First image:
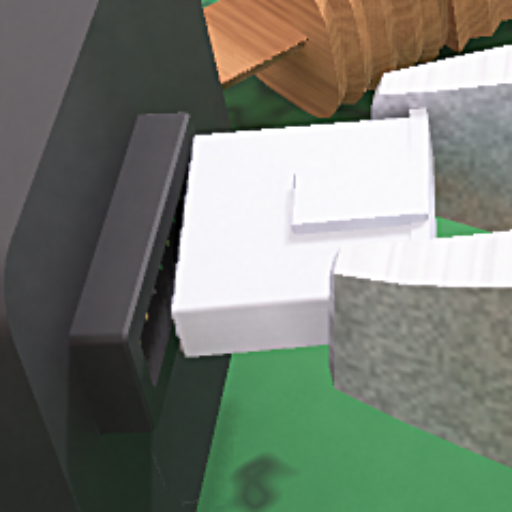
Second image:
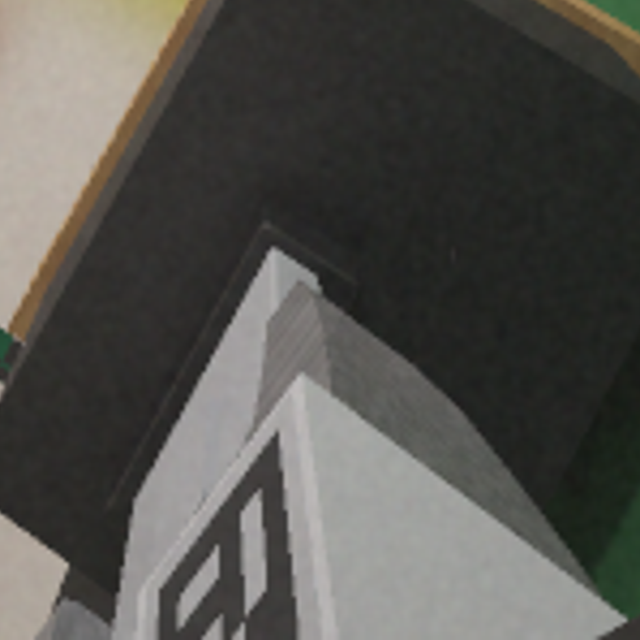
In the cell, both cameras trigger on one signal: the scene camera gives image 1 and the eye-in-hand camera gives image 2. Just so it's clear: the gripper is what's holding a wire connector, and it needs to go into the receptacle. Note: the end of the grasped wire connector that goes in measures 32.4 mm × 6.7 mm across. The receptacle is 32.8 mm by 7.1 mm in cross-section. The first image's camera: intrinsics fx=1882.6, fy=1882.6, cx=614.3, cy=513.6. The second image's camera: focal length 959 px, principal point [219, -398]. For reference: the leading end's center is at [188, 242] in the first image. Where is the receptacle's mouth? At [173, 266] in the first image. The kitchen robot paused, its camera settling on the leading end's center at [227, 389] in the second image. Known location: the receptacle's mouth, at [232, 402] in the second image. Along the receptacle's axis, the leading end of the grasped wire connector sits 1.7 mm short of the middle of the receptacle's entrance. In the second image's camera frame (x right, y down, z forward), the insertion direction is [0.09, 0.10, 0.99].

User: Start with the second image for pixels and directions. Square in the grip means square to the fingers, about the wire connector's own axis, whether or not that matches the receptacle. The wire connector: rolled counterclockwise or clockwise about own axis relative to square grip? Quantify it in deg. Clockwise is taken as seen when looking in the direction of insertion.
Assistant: 7° counterclockwise
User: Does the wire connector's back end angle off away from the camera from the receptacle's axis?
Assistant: No
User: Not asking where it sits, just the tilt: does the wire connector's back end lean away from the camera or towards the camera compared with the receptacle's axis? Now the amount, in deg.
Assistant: 5° towards
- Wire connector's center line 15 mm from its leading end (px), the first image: [322, 230]
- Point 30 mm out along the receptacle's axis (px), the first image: [441, 257]
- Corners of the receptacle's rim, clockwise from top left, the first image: [191, 151], [204, 200], [154, 390], [139, 340]
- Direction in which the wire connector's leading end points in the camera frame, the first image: [-1.00, 0.09, -0.02]
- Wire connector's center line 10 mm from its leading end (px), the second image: [225, 446]
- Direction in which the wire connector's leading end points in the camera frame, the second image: [0.04, 0.18, 0.98]
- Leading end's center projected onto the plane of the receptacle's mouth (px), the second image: [228, 379]
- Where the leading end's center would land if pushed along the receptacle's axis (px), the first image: [173, 242]
